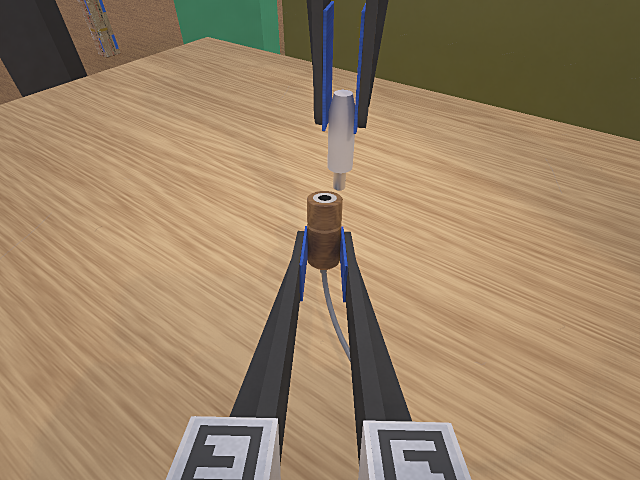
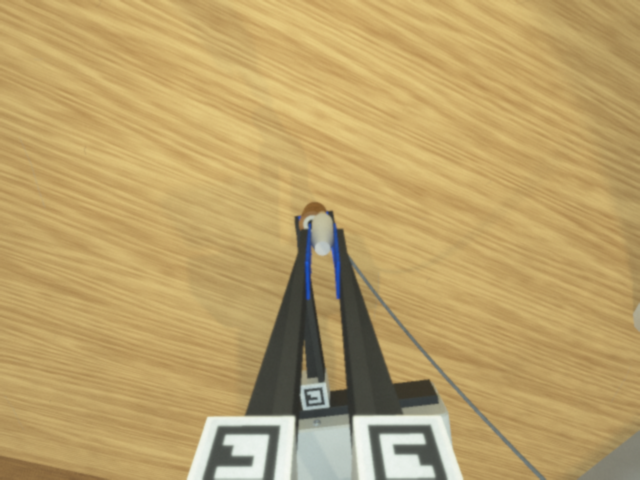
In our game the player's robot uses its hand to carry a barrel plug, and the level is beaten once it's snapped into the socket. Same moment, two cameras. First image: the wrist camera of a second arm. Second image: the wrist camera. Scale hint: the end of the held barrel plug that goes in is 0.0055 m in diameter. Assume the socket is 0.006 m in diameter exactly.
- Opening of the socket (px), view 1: [324, 197]
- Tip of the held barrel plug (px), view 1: [339, 188]
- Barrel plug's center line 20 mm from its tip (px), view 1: [340, 147]
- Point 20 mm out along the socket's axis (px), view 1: [325, 153]
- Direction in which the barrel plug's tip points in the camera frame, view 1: [0.00, 0.75, 0.66]
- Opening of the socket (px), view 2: [312, 224]
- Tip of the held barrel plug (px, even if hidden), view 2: [322, 215]
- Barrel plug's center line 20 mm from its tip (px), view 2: [322, 229]
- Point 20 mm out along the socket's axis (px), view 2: [310, 232]
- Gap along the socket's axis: 2.5 mm
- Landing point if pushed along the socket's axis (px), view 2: [322, 214]
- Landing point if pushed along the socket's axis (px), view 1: [338, 193]

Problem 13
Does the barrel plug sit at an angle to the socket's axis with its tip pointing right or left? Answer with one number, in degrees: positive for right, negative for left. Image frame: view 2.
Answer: -1.3

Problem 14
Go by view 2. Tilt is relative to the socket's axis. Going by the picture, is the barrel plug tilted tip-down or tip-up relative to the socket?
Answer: tip-up

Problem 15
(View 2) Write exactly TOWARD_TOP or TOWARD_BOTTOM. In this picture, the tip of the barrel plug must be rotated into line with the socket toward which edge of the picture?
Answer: TOWARD_BOTTOM

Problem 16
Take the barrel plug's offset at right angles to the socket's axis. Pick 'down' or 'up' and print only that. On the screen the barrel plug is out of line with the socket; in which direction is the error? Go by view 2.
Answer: up

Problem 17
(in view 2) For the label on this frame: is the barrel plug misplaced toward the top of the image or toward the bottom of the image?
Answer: Top

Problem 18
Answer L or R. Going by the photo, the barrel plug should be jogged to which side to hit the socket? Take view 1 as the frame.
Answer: L

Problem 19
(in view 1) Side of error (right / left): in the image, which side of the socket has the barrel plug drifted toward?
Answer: Right
